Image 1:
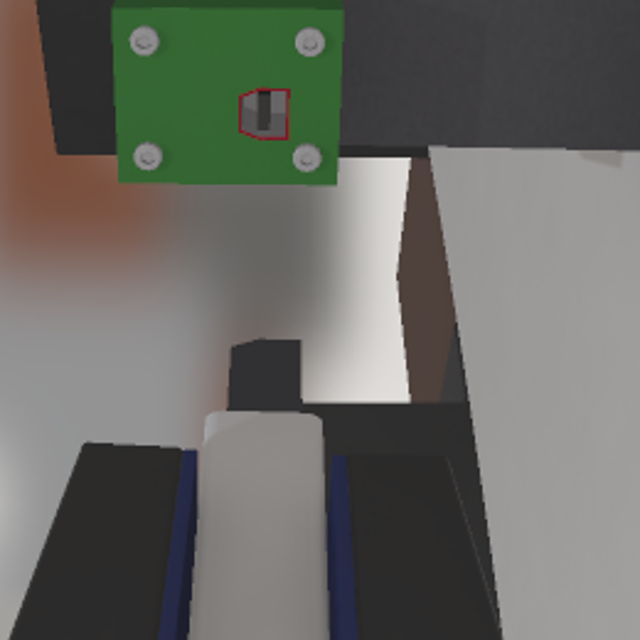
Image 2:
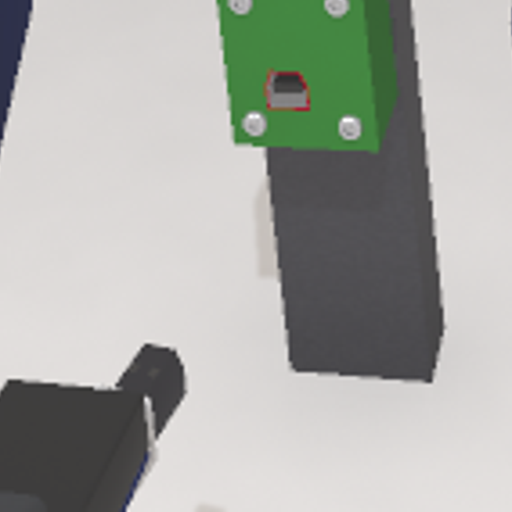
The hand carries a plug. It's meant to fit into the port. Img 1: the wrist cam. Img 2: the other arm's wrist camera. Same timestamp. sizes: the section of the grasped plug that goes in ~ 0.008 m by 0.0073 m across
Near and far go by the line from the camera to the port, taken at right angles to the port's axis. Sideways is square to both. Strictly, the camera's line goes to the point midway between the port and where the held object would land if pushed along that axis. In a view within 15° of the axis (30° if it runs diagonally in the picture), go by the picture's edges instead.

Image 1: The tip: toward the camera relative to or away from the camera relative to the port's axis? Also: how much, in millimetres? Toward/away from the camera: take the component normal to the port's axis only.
Toward, 0.5 mm

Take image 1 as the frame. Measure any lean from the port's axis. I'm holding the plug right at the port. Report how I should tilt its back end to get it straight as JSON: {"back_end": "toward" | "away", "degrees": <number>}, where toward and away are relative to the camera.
{"back_end": "toward", "degrees": 8}
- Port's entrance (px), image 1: (263, 114)
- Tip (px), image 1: (265, 366)
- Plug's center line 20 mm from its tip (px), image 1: (261, 508)
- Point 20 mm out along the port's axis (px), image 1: (263, 158)
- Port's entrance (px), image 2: (286, 90)
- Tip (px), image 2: (163, 366)
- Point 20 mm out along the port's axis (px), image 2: (260, 146)
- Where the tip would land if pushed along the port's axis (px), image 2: (289, 93)
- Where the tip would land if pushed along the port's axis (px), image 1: (267, 111)

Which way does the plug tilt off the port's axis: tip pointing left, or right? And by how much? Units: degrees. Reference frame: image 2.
Right, 8 degrees
